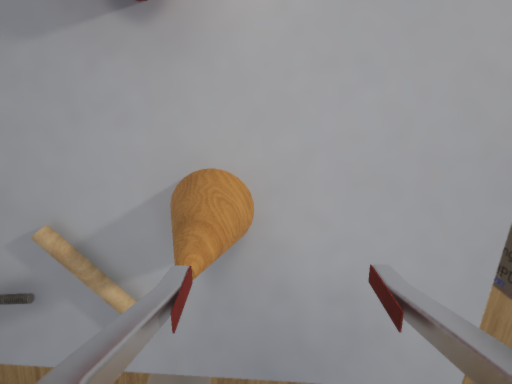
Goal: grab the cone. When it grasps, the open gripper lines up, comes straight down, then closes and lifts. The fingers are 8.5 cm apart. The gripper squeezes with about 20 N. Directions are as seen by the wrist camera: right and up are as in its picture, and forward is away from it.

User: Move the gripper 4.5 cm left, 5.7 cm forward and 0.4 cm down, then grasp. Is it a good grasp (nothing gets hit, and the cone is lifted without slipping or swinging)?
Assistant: Yes

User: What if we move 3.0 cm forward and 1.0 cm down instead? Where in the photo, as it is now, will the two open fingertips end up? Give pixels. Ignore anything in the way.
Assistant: [202, 278] and [350, 277]

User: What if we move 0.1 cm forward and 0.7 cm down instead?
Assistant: [192, 287] and [368, 286]
